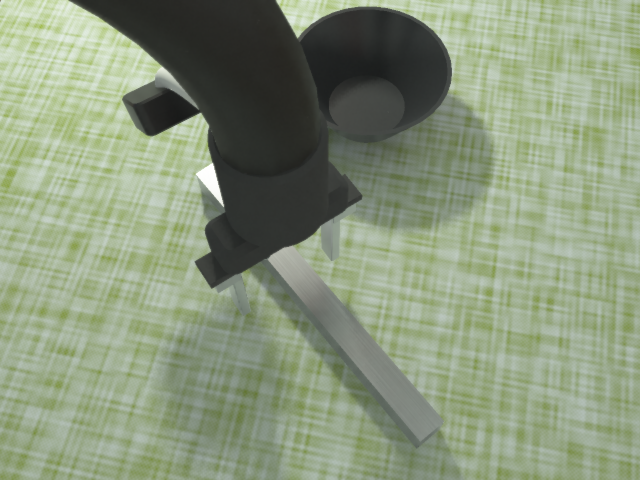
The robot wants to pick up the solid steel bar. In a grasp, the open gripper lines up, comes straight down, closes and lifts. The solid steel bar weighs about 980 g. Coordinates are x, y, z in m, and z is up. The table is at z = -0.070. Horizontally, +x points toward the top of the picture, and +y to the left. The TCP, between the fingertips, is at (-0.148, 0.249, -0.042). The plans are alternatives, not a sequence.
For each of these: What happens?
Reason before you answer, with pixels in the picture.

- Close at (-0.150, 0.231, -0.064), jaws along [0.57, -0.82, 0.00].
Open fingertips: (274, 317) and (350, 269)
Their height above the table: 0.006 m
Way in: clear.
The fingers overlap it by 0.017 m from their tips.
Width at the pads: 0.021 m
Once gripped, the pads press on it head-on.
Weight: about 980 g
Center of mass: (309, 293), 0.001 m horizontally from the middle of where it's gripped
The pads can hold that.
Answer: It's held firmly, and lifts cleanly.

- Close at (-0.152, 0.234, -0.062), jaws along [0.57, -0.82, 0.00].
Open fingertips: (270, 320) and (346, 270)
Their height above the table: 0.008 m
Way in: clear.
The fingers overlap it by 0.015 m from their tips.
Width at the pads: 0.021 m
Once gripped, the pads press on it head-on.
Weight: about 980 g
Center of mass: (309, 293), 0.001 m horizontally from the middle of where it's gripped
The pads can hold that.
Answer: It's held firmly, and lifts cleanly.

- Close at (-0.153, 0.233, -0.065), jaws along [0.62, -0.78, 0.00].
Open fingertips: (273, 323) and (345, 270)
Their height above the table: 0.005 m
Way in: clear.
The fingers overlap it by 0.018 m from their tips.
Width at the pads: 0.020 m
Once gripped, the pads press on it head-on.
Weight: about 980 g
Center of mass: (309, 293), 0.001 m horizontally from the middle of where it's gripped
The pads can hold that.
Answer: It's held firmly, and lifts cleanly.
